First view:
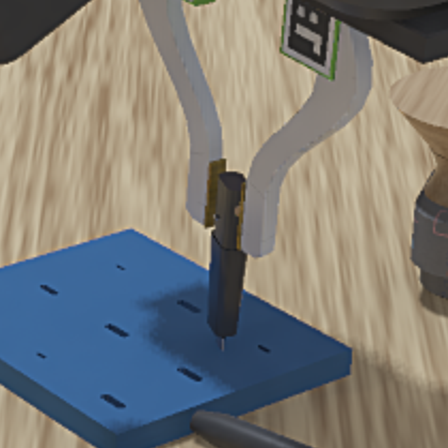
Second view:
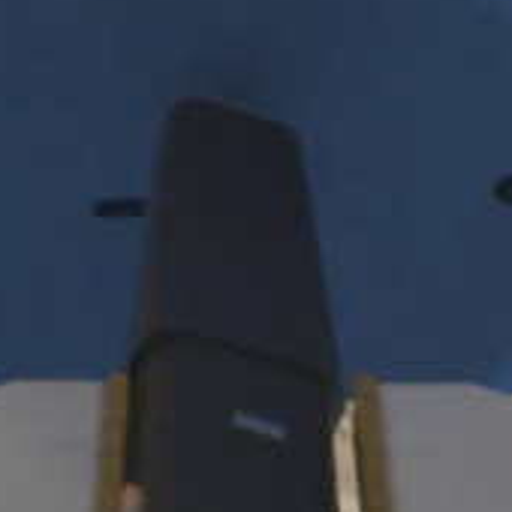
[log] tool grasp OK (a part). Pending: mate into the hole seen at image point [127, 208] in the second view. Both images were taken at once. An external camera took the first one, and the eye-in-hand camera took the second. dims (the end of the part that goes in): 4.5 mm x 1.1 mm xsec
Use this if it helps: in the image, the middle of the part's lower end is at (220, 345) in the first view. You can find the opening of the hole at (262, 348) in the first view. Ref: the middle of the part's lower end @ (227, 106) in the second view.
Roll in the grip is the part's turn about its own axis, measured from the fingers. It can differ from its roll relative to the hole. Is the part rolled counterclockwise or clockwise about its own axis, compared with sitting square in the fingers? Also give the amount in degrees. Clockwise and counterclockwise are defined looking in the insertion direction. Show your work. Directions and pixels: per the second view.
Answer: Across its leading end, its midline runs from (195, 96) to (259, 116)
Square in the fingers, that would run from (193, 106) to (261, 106)
So it's rolled about 21° clockwise
Final answer: Clockwise, 21°
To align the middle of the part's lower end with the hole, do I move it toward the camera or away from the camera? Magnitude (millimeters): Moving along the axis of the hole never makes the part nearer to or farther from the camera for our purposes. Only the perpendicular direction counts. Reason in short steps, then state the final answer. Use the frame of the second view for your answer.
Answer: The second view: leading end at (227, 106), hole at (127, 208)
The first view: leading end at (220, 345), hole at (262, 348)
Let g be the gap along the axis, d the offset away from the second view's camera, and s the offset to the right in the second view
s ≈ 7.2 mm
In the second view it looks -6.2 mm out along the axis: 0.57 g + 0.82 d - 0.04 s = -6.2
In the first view it looks 0.2 mm out along the axis: 0.89 g + 0.32 d + 0.32 s = 0.2
Solving: g = 0.3 mm, d = -7.4 mm
Final answer: Away, 7.4 mm
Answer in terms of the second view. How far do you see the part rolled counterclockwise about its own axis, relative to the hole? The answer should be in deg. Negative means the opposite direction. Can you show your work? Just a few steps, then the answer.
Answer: Across its leading end, its midline runs from (195, 96) to (259, 116)
Matched to the hole, that would run from (193, 106) to (261, 106)
So it's rolled about 21° clockwise
Final answer: -21
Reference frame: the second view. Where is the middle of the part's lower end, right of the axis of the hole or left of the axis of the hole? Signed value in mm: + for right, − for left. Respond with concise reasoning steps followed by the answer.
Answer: Leading end at (227, 106), hole at (127, 208)
Gap along the axis ≈ 0.3 mm
Pushed straight in, it lands at (227, 103)
Its miss has a component of 109.8 px right
Scale that way ≈ 15.28 px/mm
Offset = 109.8 / 15.28 = 7.2 mm
Final answer: 7.2
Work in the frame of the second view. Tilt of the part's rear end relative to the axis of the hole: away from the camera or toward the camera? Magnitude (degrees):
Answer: Toward, 1°
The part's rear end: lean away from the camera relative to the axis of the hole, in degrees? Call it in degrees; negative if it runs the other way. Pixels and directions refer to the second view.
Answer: -1
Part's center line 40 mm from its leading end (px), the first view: (233, 193)
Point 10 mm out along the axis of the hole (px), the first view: (264, 310)
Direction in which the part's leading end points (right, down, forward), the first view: [-0.06, 0.80, 0.60]
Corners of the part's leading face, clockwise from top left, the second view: (198, 89), (262, 109), (256, 123), (192, 103)
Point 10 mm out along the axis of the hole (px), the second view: (132, 301)
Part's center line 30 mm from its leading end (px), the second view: (231, 422)
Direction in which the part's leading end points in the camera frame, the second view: [0.09, -0.45, 0.89]
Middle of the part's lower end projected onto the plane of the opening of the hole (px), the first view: (220, 346)
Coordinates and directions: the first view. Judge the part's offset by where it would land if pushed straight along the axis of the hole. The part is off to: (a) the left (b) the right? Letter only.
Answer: a
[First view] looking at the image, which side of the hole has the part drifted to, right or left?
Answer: left
